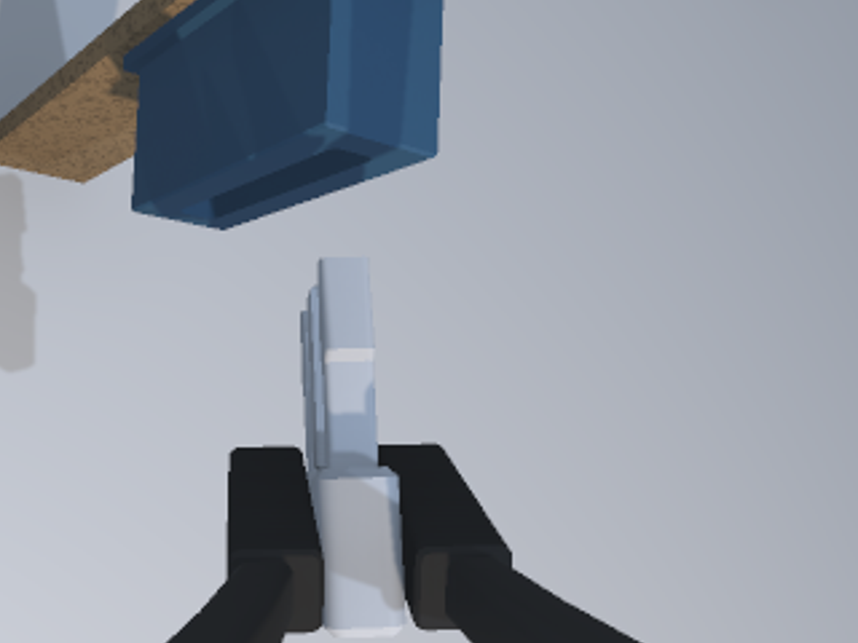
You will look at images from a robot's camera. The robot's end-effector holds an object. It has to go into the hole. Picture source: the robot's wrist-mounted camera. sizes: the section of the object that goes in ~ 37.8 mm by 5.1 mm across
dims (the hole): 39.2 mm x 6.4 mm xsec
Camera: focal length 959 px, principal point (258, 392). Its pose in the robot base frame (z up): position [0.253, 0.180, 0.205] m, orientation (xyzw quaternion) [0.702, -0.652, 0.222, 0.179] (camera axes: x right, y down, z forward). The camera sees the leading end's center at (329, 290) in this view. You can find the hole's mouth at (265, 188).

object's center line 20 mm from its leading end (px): (337, 456)
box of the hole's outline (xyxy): [176, 147, 376, 219]
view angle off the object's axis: 79°
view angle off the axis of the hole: 74°
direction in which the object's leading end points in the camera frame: [-0.04, -1.00, 0.09]
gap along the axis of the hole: 16 mm
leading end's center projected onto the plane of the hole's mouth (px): (335, 157)
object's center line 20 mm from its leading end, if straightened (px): (321, 456)

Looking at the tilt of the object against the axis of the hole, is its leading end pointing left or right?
left

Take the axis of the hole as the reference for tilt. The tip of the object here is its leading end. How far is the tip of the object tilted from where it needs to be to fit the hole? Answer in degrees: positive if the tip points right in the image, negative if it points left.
-5°

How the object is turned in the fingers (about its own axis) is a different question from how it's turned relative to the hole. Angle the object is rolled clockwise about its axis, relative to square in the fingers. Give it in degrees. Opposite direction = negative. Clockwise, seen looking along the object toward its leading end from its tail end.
0

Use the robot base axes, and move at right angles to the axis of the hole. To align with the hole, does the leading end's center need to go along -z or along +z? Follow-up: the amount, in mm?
17 mm -z

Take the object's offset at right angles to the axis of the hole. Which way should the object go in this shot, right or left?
It should go left.

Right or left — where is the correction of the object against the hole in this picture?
Left

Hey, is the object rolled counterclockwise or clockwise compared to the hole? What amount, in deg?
32° counterclockwise

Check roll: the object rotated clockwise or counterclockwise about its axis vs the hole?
counterclockwise

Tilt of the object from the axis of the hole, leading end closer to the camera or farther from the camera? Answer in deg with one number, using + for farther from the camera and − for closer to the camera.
+1

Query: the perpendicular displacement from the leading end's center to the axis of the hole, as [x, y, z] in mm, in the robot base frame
[0.0, -0.9, -16.8]

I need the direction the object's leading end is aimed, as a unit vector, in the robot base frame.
[1.00, 0.07, -0.06]

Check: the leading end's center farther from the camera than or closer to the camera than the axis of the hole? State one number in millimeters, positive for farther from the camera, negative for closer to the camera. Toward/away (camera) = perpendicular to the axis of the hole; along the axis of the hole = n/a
-14
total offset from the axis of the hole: 17 mm
